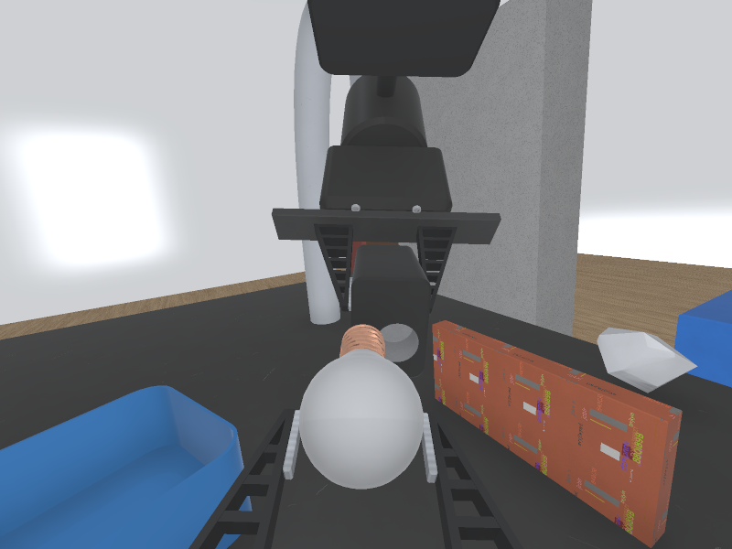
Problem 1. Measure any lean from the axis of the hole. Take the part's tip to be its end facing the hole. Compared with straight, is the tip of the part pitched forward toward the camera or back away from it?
The tip is pitched forward toward the camera.
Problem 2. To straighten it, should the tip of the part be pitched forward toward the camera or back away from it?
The tip should be pitched back away from the camera.
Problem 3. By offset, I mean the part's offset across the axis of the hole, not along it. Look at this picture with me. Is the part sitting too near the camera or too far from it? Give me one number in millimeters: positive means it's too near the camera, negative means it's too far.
+7 mm
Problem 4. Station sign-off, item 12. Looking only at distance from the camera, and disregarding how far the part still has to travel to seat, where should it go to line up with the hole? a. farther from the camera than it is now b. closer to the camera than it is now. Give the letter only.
a
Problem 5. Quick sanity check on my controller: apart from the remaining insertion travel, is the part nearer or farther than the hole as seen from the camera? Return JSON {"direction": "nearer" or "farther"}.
{"direction": "nearer"}
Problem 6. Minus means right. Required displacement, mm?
-14 mm
